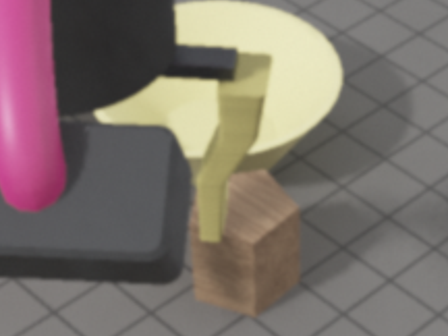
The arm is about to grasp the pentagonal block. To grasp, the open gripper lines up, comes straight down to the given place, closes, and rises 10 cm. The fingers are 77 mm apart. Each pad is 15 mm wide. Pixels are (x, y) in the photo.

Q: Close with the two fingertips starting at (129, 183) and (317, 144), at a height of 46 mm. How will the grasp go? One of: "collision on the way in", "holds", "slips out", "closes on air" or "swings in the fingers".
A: closes on air
